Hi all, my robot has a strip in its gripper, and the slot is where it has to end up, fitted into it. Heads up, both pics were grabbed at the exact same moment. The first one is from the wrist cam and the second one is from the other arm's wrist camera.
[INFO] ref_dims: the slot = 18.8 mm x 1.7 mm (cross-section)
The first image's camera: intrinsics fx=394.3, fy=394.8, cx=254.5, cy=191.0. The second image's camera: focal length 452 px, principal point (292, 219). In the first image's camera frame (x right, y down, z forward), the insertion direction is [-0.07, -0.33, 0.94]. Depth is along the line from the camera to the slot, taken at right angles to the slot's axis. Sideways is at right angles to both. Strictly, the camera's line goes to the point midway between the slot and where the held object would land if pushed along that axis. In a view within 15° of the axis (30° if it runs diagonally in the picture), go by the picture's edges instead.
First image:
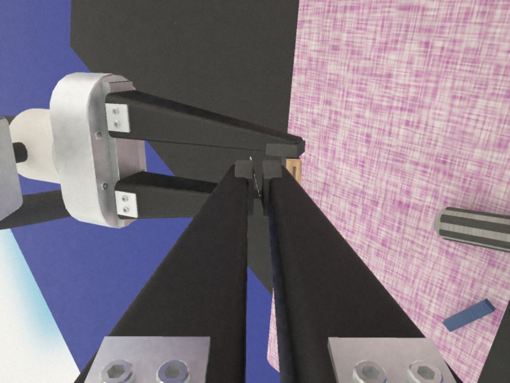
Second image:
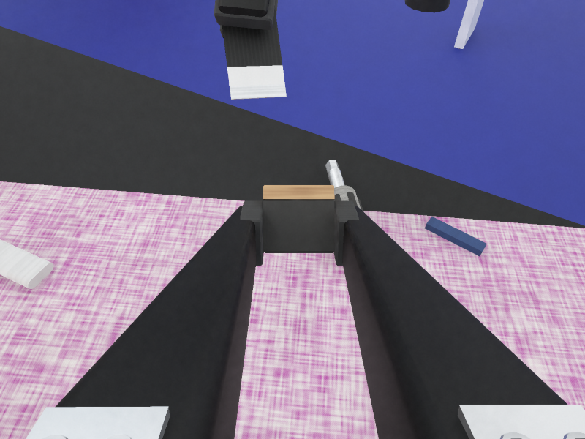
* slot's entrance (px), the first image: (293, 183)
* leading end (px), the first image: (254, 174)
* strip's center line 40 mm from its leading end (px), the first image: (259, 191)
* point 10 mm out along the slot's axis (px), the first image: (297, 188)
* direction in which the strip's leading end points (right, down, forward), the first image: [-0.04, -0.21, 0.98]
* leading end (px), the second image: (259, 97)
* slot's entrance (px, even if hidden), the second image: (298, 186)
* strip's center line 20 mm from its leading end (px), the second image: (251, 35)
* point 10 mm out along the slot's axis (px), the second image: (298, 158)
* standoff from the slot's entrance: 24.6 mm
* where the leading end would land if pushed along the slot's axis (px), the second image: (259, 176)
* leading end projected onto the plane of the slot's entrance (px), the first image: (251, 161)

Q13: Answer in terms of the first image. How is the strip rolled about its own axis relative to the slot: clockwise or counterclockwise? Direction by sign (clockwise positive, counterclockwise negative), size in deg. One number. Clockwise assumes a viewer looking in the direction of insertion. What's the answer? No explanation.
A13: -14.0

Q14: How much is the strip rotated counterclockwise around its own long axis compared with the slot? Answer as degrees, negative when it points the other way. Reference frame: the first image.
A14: 14.0

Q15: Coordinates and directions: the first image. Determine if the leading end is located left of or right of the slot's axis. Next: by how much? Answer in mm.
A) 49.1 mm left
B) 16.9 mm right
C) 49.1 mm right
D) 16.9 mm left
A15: D

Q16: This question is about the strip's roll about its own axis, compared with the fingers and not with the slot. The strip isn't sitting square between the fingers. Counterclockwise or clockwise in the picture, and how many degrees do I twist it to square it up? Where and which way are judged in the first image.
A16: Clockwise, 14.6°

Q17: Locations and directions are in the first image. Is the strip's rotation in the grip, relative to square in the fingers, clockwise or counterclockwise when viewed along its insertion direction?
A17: Counterclockwise

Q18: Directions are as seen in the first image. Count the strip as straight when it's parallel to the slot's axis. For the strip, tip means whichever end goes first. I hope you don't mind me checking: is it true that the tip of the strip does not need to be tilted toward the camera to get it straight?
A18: No

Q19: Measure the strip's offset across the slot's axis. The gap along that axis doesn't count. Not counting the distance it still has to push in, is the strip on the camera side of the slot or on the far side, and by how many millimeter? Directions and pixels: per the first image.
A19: On the camera side, 21.0 mm.

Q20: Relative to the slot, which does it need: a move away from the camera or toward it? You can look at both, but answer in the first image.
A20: away

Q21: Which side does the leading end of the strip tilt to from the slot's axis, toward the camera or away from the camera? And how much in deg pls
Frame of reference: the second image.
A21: away, 1.7 deg

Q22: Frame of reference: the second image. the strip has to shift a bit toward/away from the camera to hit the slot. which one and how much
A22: away, 23.6 mm
